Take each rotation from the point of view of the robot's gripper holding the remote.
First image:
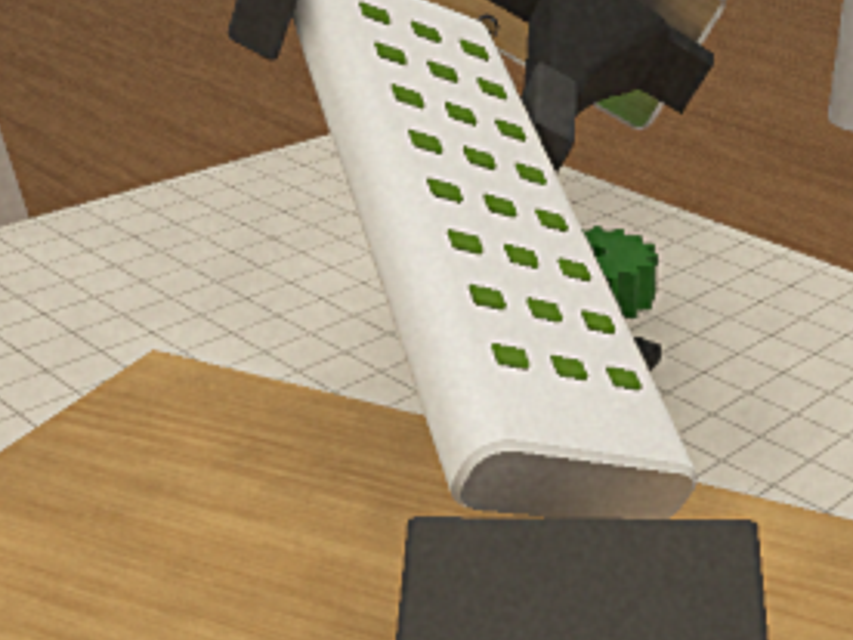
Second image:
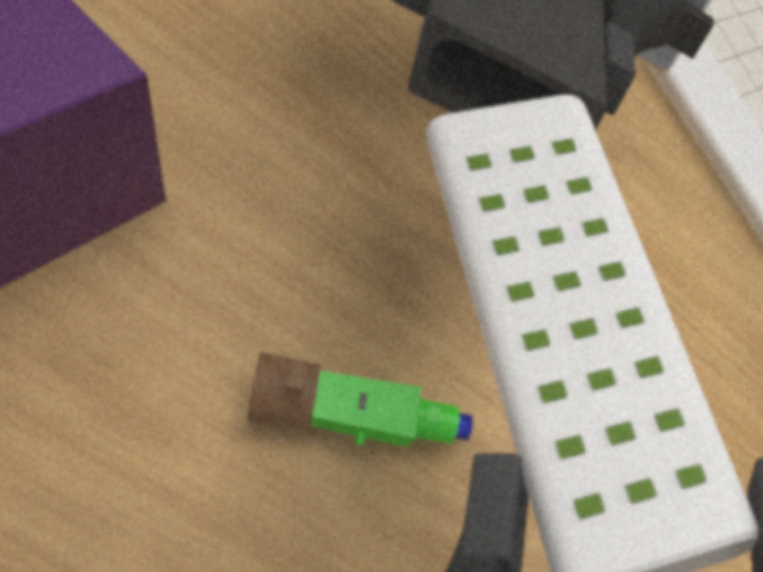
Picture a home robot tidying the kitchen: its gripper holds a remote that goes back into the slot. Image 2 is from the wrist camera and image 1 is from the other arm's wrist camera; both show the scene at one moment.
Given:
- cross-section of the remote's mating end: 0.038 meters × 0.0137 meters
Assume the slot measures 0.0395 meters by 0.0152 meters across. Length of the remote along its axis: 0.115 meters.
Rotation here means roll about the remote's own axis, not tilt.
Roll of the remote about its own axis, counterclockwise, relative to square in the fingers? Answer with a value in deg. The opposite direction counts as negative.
-2
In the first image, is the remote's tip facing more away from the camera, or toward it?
toward
